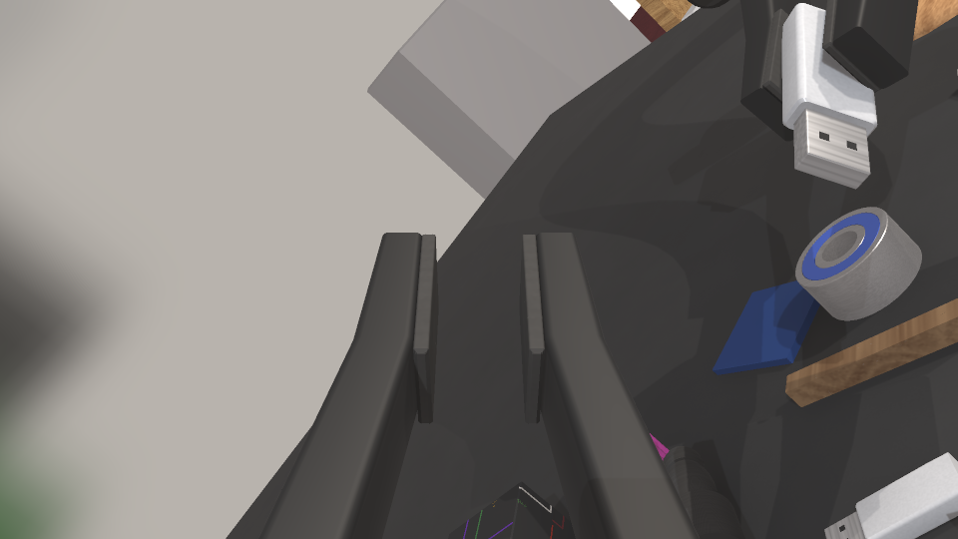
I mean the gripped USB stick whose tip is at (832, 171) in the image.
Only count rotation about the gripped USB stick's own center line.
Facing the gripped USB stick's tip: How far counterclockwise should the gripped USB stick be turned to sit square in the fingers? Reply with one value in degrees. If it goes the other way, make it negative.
-21
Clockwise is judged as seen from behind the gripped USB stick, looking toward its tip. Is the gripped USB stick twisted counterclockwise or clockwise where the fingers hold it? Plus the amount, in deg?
21° clockwise
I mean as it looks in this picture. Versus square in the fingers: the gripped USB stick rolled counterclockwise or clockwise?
Counterclockwise
